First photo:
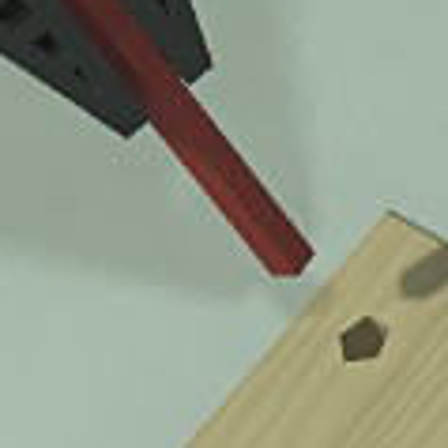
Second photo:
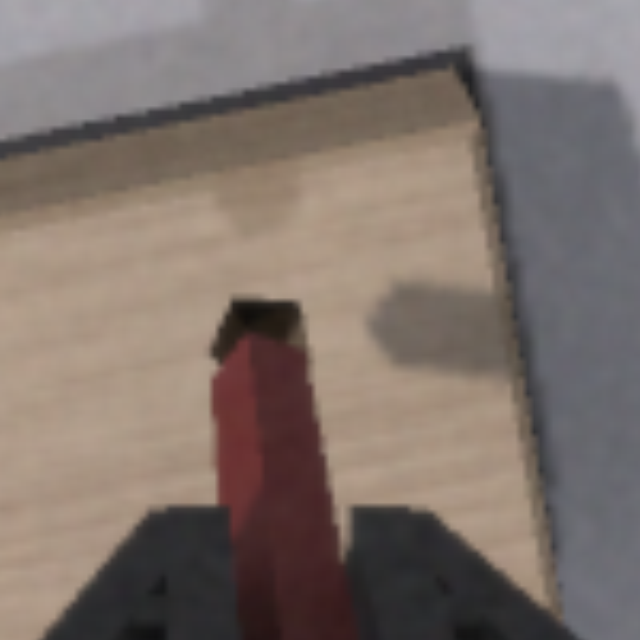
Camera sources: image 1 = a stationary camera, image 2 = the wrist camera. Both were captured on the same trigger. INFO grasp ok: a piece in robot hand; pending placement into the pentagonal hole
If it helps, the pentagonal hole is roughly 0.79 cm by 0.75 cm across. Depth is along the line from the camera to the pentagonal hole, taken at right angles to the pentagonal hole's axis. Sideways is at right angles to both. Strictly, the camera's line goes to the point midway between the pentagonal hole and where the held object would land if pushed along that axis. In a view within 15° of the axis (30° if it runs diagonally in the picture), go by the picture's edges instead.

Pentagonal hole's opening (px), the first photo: (363, 339)
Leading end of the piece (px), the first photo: (292, 260)
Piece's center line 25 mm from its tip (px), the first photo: (204, 148)
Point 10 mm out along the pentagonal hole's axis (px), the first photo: (331, 298)
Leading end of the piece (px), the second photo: (262, 378)
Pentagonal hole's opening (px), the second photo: (261, 342)
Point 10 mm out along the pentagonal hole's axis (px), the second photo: (266, 385)
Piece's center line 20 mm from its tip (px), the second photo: (275, 481)
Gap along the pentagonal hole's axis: 17.1 mm
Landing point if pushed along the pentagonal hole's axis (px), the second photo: (254, 304)
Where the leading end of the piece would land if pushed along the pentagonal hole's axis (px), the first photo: (349, 331)
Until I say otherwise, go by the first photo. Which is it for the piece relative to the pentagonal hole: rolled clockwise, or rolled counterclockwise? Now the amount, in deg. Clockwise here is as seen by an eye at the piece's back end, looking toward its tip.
11 degrees clockwise
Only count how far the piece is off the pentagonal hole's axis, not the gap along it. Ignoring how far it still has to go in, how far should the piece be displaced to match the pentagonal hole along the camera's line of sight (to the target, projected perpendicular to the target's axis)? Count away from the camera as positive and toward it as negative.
-2.9 mm
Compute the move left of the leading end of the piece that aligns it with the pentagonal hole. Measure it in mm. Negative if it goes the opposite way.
-0.8
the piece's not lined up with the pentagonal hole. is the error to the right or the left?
to the left
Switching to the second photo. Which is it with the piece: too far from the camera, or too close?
Too close to the camera, 3.0 mm.
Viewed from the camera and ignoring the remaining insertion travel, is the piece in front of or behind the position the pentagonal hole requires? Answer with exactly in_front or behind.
in_front
